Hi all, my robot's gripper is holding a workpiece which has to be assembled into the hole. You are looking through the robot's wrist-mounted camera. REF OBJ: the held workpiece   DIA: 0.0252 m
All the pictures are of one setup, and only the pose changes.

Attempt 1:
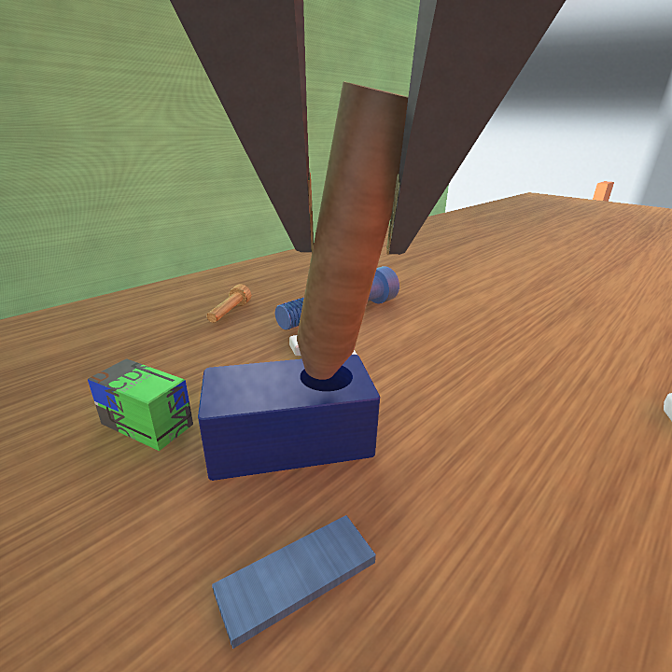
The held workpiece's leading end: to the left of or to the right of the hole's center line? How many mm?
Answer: Left, 3.2 mm

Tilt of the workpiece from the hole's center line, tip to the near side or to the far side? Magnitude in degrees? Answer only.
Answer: Far side, 6°

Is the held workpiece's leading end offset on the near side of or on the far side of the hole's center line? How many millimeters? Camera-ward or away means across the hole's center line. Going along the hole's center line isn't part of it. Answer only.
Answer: Near side, 9.7 mm

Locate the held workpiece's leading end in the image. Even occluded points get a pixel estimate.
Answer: (319, 369)

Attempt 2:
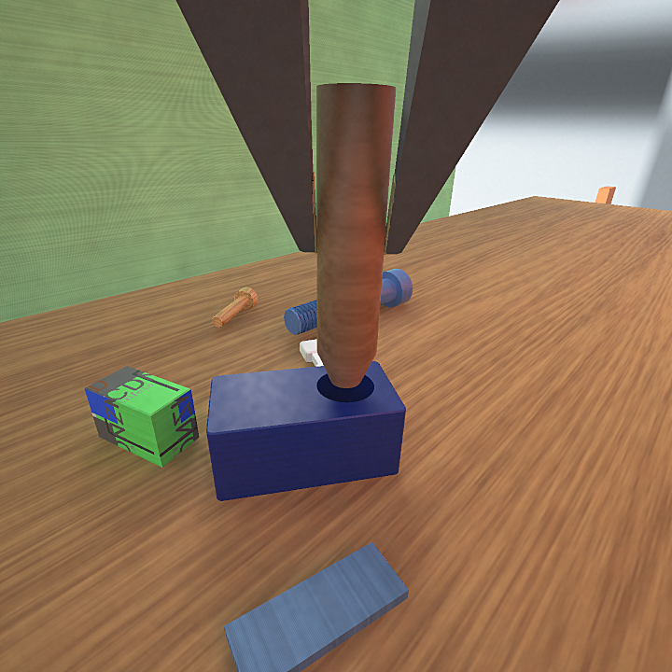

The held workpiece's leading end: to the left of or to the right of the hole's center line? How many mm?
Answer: 0.0 mm

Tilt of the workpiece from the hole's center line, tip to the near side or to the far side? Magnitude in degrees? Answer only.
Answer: 0°

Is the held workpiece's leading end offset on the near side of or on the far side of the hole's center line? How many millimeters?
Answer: 0.0 mm

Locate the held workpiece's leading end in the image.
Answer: (345, 379)

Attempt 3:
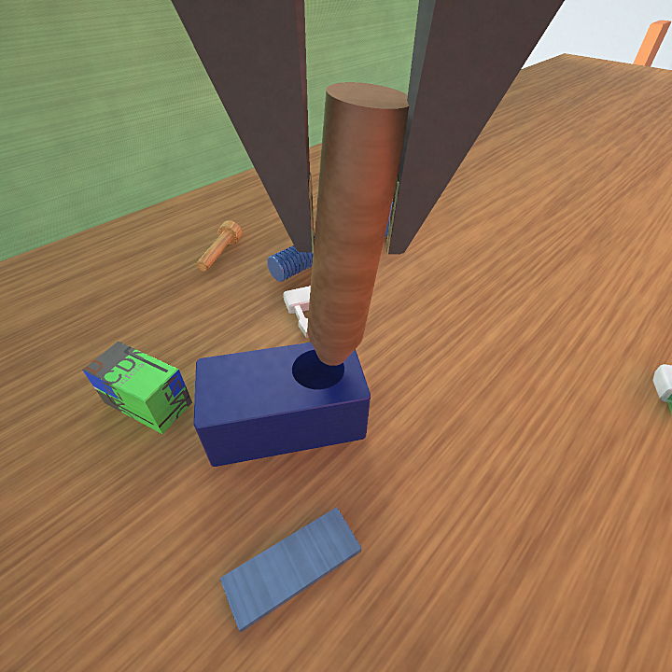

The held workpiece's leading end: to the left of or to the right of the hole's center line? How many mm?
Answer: Right, 6.7 mm

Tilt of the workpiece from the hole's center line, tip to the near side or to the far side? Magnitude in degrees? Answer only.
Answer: 0°

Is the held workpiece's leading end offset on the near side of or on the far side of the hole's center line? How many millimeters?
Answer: Far side, 1.6 mm

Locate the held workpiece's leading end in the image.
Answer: (332, 355)

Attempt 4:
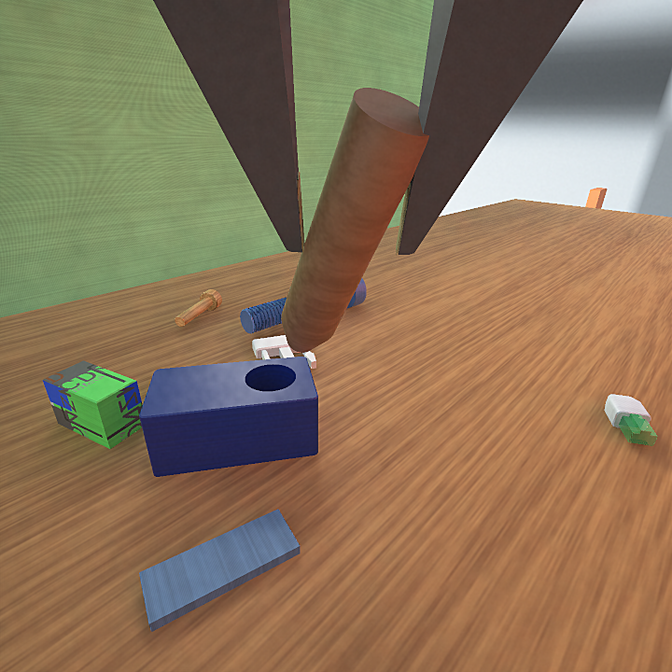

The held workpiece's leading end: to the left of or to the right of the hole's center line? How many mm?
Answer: Right, 15.2 mm

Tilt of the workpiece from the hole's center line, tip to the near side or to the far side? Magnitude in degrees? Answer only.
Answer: Far side, 26°

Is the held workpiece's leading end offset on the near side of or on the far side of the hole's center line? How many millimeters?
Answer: Near side, 2.4 mm

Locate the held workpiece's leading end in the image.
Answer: (300, 341)

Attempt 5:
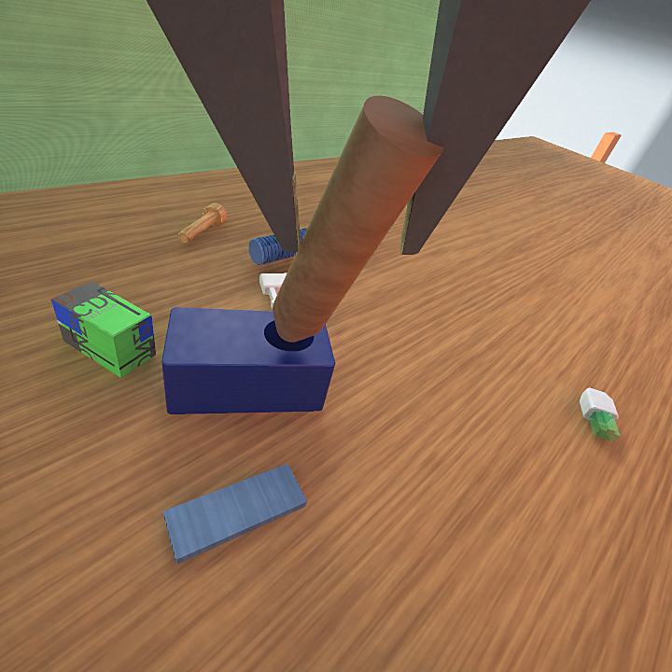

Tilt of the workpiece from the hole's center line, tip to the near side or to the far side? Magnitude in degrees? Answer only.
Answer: Far side, 15°

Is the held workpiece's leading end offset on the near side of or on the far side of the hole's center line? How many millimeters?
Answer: Near side, 6.1 mm

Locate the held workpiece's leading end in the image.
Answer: (290, 330)

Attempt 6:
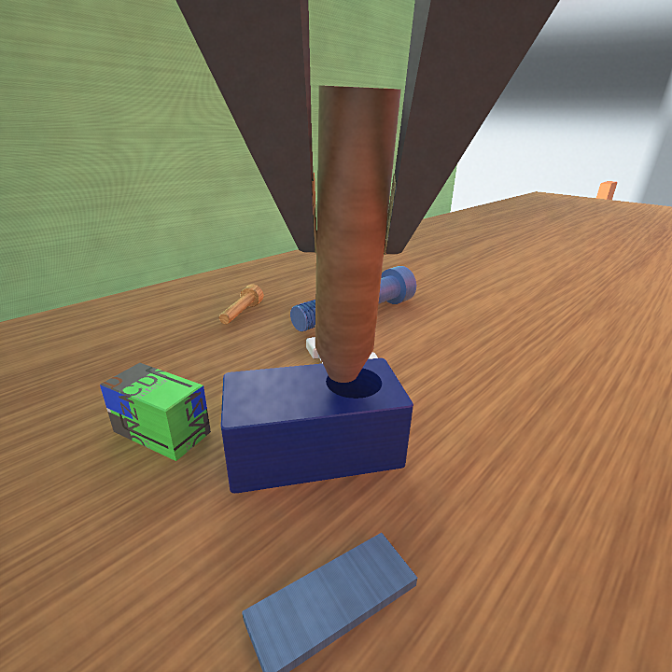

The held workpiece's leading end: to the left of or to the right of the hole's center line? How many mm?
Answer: Left, 5.2 mm

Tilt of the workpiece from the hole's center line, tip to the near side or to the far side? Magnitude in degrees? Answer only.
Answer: Far side, 4°

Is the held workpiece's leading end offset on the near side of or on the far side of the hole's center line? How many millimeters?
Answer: Near side, 0.3 mm

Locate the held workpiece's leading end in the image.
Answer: (342, 373)

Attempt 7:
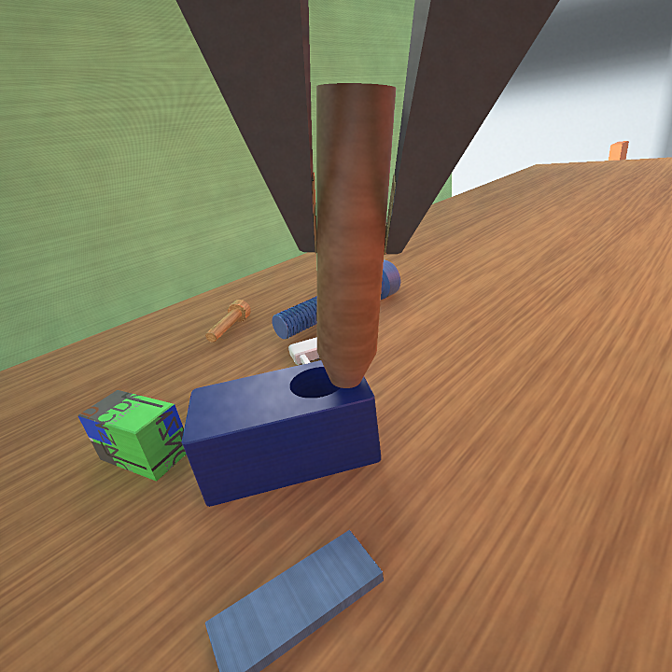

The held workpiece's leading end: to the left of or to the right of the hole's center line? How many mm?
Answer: Right, 12.5 mm

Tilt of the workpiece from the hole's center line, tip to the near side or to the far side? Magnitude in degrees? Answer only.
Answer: Far side, 1°

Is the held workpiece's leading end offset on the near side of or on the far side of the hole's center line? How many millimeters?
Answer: Near side, 5.4 mm

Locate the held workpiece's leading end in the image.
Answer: (345, 379)

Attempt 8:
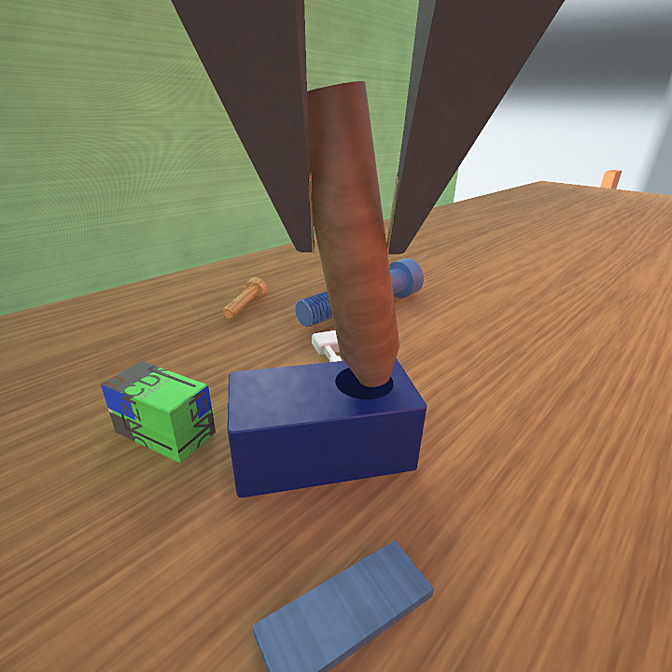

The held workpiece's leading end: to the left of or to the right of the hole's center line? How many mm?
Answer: Right, 4.4 mm

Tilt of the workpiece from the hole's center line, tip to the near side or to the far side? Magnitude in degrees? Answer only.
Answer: Near side, 1°

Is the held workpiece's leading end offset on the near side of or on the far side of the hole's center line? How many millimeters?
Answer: Far side, 1.0 mm

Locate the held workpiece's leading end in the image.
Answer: (374, 378)
